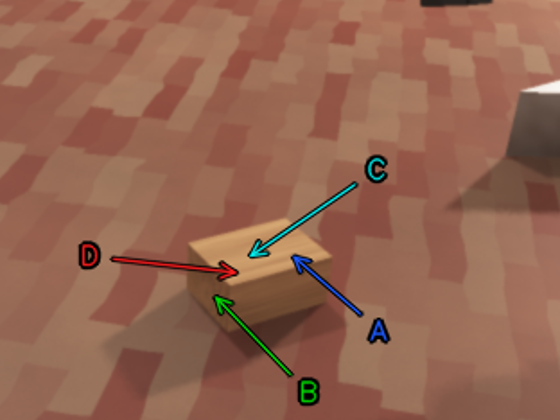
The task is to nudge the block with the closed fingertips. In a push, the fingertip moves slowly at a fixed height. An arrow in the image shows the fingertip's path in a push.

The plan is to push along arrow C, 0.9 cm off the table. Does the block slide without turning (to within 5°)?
No
